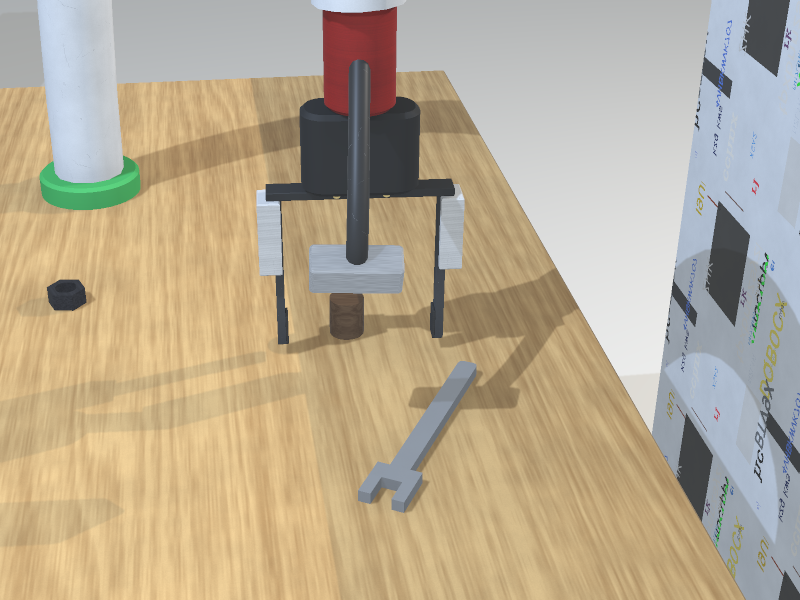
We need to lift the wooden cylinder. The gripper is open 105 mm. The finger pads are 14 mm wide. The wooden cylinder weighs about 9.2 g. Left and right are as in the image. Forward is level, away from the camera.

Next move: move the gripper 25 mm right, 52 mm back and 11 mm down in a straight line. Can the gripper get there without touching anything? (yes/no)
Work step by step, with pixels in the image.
Path of the gripper's tip: (360, 336) to (393, 388)
Height above the table: 10 mm to -1 mm
After 33 mm, a finger hits the wrench at (461, 366).
Answer: no
